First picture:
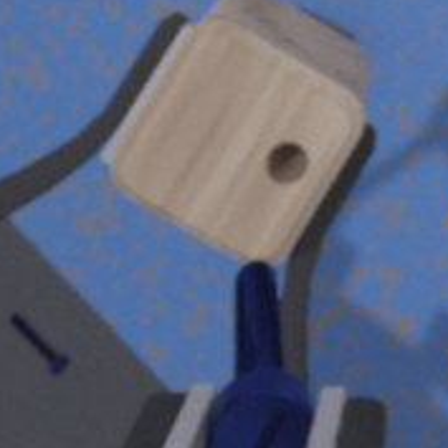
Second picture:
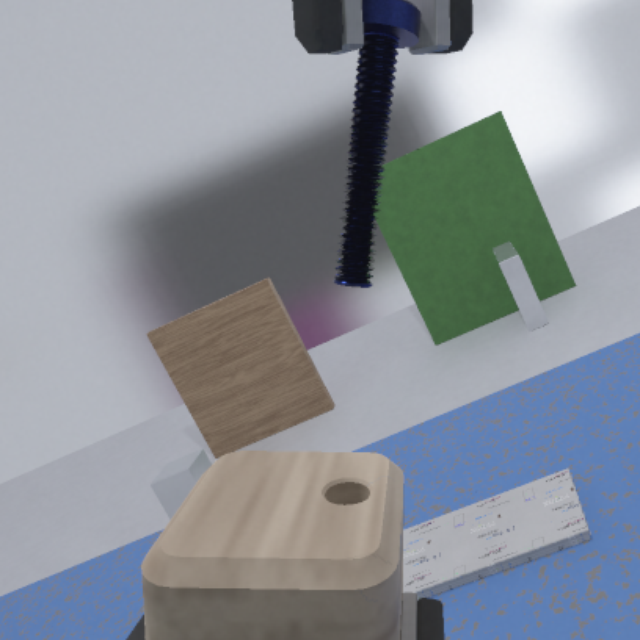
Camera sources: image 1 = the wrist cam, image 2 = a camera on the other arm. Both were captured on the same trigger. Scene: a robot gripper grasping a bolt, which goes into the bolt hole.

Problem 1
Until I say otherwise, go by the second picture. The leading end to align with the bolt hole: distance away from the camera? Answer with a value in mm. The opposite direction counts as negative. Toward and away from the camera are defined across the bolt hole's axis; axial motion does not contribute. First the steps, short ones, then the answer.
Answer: The second picture: leading end at [352, 285], bolt hole at [347, 490]
The first picture: leading end at [255, 280], bolt hole at [287, 164]
Let g be the gap along the axis, d the offset away from the second picture's camera, and s the offset to the right in the second picture
s ≈ 0.8 mm
In the second picture it looks 23.5 mm out along the axis: 0.87 g + 0.49 d = 23.5
In the first picture it looks 13.2 mm out along the axis: 0.35 g - 0.93 d + 0.14 s = 13.2
Solving: g = 28.8 mm, d = -3.2 mm
=> 3.2
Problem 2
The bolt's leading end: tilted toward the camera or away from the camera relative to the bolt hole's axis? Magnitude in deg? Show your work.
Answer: If it were straight, the bolt would be seen about 78° from end-on
It's seen about 84° from end-on
Its tail end leans 84 - 78 = 6° away from the camera, so its leading end points toward the camera
=> 6° toward
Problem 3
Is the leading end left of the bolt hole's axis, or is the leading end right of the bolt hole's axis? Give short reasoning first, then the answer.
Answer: Leading end at [352, 285], bolt hole at [347, 490]
Gap along the axis ≈ 28.9 mm
Pushed straight in, it lands at [353, 503]
Its miss has a component of 5.9 px right
Scale that way ≈ 7.63 px/mm
Offset = 5.9 / 7.63 = 0.8 mm
=> right
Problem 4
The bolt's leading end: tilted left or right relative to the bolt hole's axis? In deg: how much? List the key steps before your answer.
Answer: Leading end at [352, 285]
30 mm back along its center line: [379, 41]
If it were straight, that would be at [351, 32]
The difference has a component of 28.4 px right
At about 8.44 px/mm, that's 28.4 / 8.44 = 3.4 mm
Its tail end leans asin(3.4 / 30) = 7° that way, so its leading end points left
=> 7° left
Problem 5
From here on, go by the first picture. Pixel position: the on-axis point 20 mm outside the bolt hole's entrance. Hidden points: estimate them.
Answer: [270, 220]
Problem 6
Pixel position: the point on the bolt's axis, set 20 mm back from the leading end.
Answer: [259, 363]
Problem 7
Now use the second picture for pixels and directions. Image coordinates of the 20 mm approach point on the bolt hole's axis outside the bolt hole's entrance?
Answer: [346, 347]
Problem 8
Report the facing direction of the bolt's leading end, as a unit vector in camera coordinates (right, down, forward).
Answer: [-0.11, 0.99, 0.02]
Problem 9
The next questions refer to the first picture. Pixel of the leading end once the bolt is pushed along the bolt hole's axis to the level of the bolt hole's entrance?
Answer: [282, 187]
